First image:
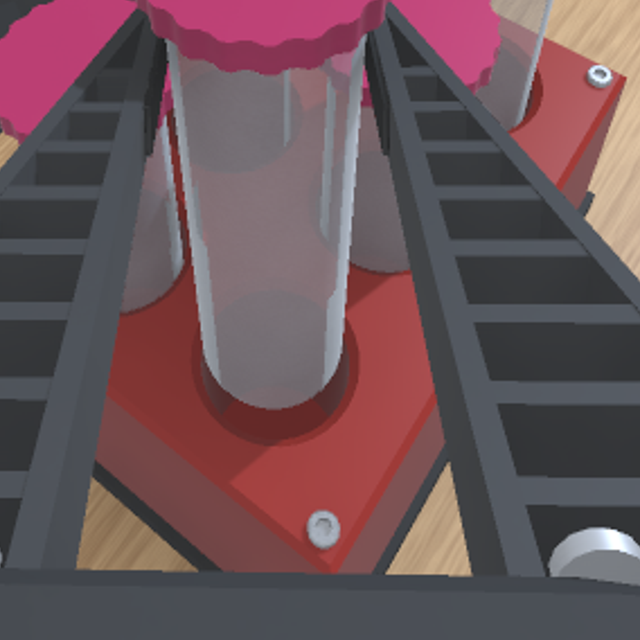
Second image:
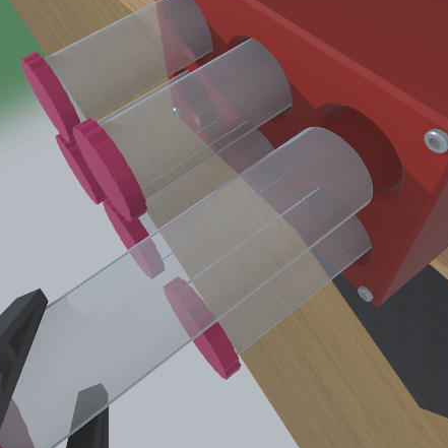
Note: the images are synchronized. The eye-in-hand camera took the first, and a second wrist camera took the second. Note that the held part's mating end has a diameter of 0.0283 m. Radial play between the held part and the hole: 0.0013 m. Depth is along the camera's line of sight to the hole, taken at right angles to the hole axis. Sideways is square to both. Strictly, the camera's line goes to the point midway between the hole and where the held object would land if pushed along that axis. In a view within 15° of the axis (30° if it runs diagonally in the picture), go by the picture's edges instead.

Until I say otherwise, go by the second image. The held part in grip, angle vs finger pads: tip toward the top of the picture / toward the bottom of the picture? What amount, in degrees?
0 deg
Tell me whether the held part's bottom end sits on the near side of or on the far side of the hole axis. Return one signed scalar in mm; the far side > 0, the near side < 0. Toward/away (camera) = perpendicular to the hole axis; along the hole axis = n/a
1.0
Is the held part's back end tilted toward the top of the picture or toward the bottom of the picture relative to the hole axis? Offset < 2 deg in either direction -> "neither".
neither
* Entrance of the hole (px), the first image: (274, 356)
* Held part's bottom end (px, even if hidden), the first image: (272, 338)
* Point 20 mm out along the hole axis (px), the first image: (274, 311)
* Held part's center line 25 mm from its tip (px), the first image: (270, 279)
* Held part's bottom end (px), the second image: (336, 165)
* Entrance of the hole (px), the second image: (353, 153)
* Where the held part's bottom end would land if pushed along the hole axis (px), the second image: (351, 154)
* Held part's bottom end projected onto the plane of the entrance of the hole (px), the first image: (272, 352)
